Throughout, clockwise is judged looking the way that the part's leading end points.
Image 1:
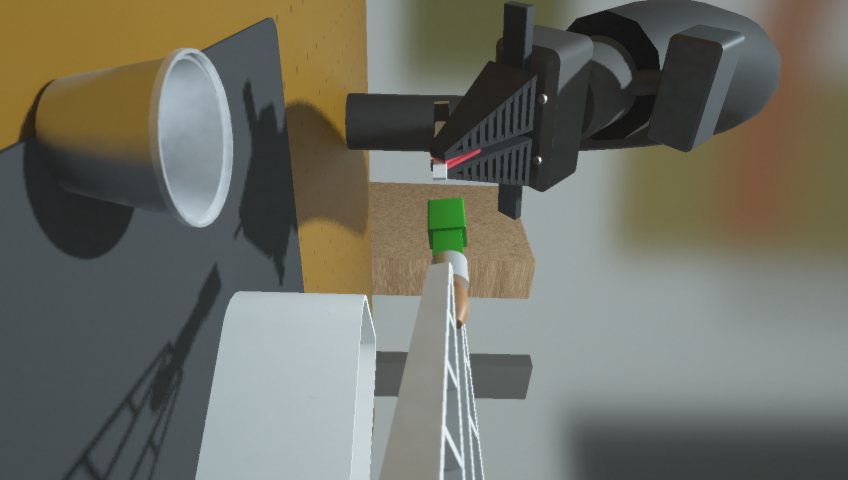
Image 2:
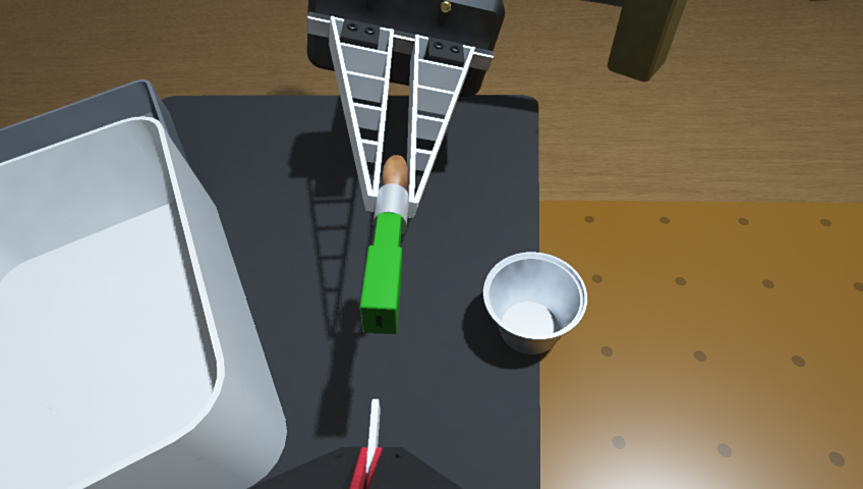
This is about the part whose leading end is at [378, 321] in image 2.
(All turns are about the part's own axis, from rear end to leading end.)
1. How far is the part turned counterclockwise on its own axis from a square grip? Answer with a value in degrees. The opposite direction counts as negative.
-10

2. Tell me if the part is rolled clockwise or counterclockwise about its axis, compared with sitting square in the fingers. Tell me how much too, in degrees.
clockwise, 10 degrees
